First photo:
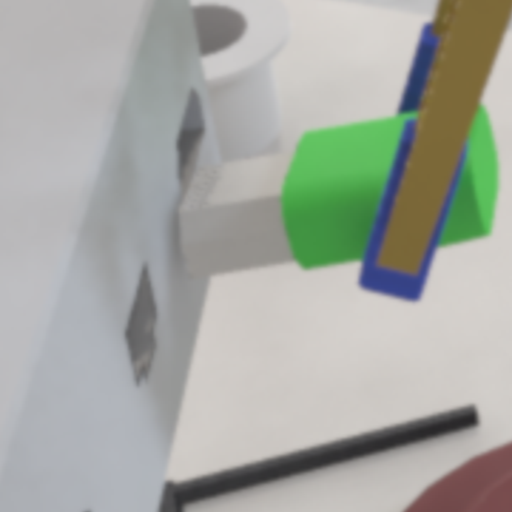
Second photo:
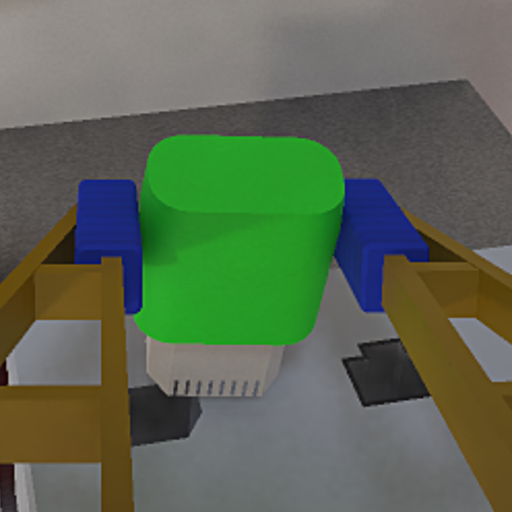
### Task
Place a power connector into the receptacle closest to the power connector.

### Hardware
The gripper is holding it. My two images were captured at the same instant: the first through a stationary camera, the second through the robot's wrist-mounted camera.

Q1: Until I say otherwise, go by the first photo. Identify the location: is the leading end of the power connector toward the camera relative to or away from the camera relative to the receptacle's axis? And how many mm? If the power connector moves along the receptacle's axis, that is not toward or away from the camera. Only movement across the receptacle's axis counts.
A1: Toward, 7.3 mm
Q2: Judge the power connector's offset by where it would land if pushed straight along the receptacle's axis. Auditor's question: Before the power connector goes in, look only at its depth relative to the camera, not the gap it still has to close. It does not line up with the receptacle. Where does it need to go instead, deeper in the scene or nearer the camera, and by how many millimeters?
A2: Deeper in the scene, 7.3 mm
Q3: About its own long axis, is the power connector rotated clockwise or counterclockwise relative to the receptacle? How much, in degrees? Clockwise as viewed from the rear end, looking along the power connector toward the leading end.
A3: Clockwise, 10 deg
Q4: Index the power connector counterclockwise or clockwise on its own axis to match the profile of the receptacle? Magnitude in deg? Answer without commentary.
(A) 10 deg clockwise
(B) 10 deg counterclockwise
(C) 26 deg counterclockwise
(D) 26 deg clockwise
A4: B
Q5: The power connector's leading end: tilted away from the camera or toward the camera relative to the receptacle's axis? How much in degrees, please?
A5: Away, 5 deg
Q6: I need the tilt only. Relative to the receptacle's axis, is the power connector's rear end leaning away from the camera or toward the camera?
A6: Toward
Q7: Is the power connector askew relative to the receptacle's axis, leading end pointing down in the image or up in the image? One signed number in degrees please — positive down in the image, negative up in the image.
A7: 6
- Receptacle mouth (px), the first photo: (190, 140)
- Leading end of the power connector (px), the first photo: (196, 217)
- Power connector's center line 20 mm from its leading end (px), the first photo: (341, 193)
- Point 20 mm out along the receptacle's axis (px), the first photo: (334, 131)
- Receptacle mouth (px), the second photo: (132, 416)
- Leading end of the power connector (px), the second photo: (211, 369)
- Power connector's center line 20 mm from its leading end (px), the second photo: (227, 280)
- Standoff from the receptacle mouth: 2.0 mm
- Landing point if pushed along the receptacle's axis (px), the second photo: (211, 379)
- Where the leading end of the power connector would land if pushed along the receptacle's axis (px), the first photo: (181, 218)
